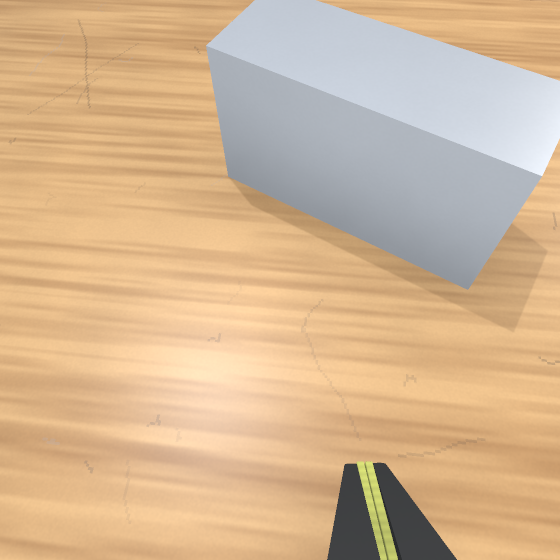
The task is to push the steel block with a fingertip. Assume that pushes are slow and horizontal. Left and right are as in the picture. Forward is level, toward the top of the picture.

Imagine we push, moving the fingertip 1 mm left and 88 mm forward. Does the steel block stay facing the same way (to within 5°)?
No
